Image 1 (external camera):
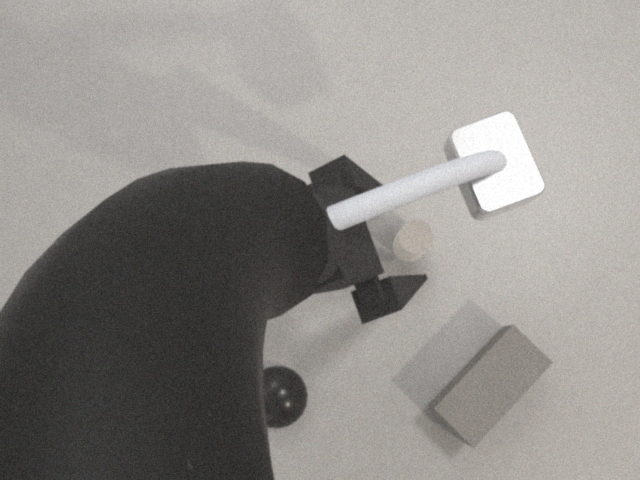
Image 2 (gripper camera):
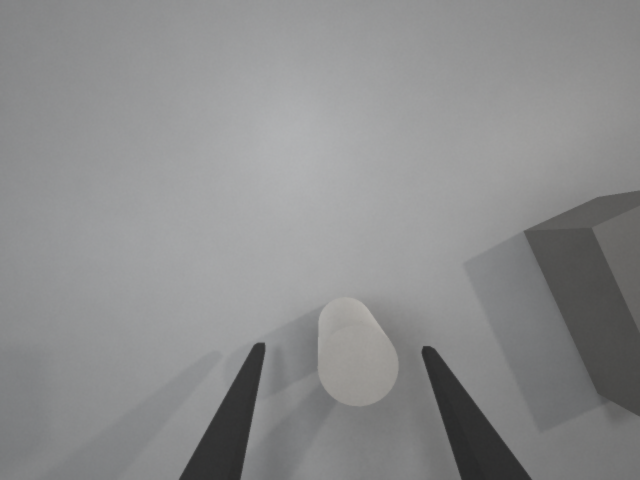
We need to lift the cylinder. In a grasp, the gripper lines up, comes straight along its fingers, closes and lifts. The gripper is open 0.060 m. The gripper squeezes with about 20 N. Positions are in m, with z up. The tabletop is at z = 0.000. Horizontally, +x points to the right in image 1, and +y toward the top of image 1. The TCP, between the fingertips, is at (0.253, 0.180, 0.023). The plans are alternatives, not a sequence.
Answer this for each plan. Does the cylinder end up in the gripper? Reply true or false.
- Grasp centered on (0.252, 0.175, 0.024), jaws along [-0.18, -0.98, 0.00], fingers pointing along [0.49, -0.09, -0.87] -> true
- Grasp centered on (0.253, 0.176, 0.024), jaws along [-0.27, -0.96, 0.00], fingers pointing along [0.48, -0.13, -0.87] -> true
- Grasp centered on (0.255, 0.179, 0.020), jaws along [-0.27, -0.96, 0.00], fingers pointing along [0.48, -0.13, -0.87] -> true
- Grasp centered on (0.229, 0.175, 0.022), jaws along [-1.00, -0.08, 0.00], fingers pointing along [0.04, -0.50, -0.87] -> false
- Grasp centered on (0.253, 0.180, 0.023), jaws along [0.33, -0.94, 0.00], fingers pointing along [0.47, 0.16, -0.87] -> true
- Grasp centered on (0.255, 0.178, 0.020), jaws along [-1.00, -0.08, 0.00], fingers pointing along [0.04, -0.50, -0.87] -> true
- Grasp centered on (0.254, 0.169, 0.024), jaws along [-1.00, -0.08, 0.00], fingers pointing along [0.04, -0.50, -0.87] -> true
